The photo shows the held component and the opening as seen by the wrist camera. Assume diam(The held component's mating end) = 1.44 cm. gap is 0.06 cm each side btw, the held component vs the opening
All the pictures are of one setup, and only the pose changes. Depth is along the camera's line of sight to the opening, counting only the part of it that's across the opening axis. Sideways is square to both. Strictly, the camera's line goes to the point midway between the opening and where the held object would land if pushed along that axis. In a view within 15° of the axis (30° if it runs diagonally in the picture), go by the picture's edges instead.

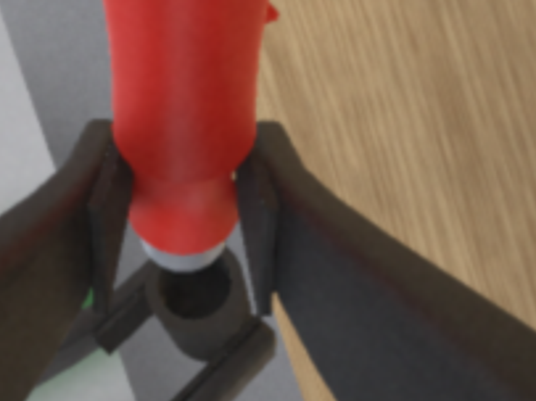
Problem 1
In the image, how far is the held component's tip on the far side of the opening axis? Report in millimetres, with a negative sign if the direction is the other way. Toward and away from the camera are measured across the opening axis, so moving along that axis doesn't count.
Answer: -2
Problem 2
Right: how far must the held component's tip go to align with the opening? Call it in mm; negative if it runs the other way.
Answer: -2

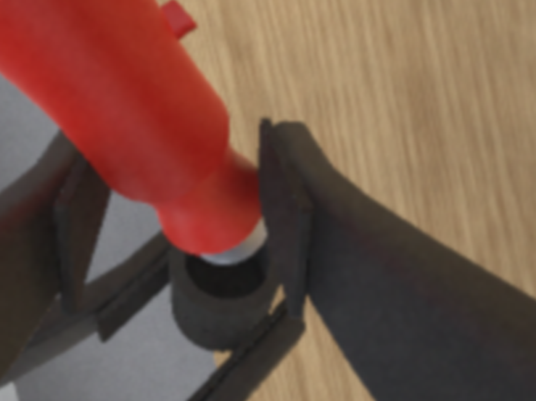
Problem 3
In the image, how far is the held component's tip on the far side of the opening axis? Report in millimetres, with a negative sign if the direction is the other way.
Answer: 2
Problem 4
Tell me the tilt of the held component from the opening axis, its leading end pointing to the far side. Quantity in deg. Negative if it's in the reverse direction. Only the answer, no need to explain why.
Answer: 9
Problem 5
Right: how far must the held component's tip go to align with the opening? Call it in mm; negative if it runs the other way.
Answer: 1

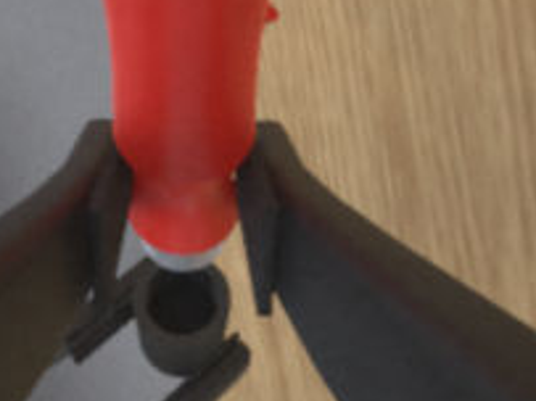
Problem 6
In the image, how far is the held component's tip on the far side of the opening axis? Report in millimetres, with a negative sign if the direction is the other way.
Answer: 0
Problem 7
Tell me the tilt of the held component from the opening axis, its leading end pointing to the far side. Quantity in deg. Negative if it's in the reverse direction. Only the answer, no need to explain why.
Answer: 0
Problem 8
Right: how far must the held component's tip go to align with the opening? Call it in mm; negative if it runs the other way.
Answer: 0

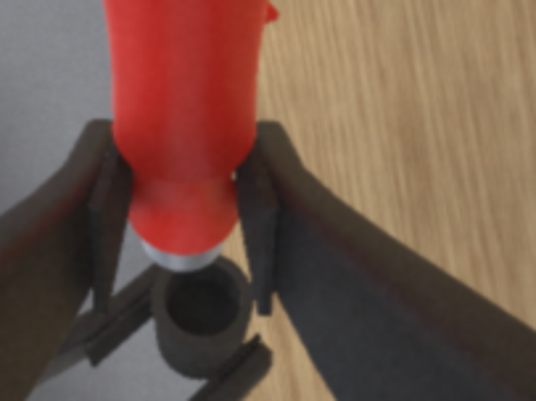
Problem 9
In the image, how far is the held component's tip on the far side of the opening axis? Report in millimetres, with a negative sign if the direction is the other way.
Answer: 1
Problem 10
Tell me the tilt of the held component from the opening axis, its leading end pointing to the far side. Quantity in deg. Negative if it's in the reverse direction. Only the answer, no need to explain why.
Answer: 0
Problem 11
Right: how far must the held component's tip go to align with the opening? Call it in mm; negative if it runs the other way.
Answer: 4

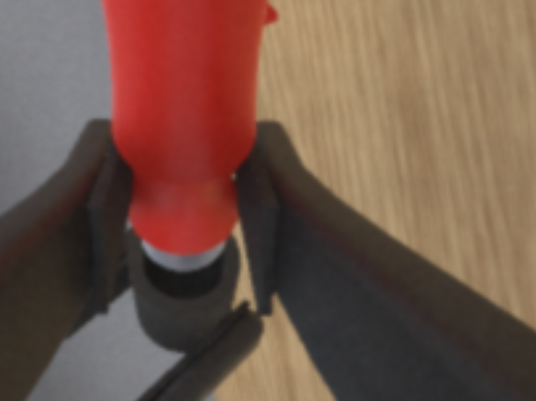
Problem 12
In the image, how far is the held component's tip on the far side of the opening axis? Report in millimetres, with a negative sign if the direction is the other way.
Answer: 0
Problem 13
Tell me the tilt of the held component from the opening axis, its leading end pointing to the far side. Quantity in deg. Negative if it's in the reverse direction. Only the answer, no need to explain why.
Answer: 0
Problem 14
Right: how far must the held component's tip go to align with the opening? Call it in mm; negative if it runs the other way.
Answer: 0

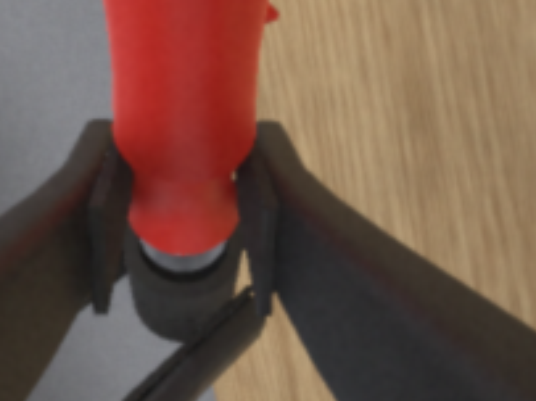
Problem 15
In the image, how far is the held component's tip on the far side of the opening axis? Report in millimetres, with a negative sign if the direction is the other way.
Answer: 0
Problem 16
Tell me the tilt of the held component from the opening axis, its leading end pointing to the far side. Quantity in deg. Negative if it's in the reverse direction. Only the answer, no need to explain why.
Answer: 0
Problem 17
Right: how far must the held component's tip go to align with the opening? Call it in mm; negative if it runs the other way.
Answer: 0

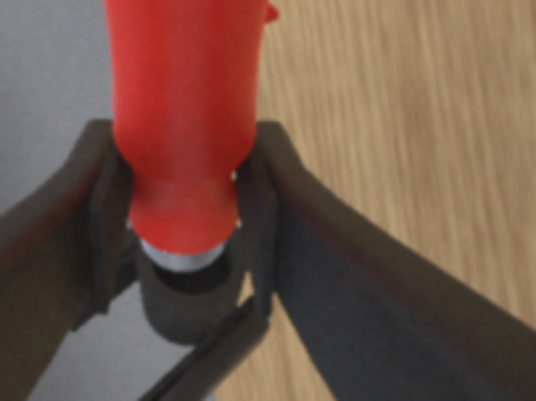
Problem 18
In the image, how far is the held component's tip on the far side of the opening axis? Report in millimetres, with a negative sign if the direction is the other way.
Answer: -1
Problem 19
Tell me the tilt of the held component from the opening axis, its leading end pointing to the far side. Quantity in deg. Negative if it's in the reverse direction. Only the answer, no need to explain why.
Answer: -1
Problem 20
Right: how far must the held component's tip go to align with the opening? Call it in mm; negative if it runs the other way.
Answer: 2

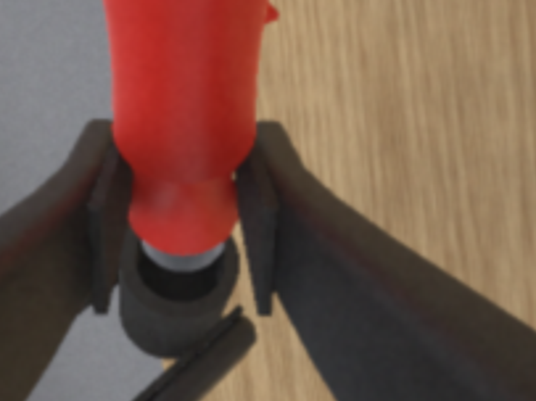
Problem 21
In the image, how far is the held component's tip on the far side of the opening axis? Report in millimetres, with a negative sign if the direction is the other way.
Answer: 3
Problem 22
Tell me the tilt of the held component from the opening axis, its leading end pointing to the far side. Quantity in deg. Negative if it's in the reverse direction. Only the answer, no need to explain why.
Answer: 2
